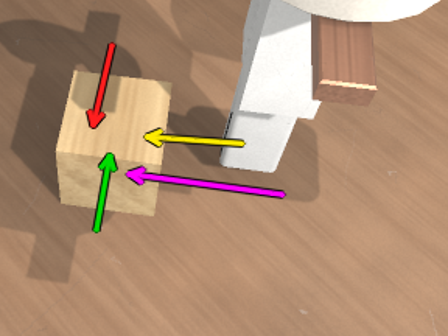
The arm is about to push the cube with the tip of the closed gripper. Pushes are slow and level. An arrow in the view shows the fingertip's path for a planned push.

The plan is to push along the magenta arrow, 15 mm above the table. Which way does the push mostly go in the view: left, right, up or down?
left

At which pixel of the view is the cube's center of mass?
[114, 144]

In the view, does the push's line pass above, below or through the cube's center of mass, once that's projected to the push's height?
Below it

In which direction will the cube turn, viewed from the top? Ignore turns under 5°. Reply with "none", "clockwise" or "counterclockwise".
clockwise
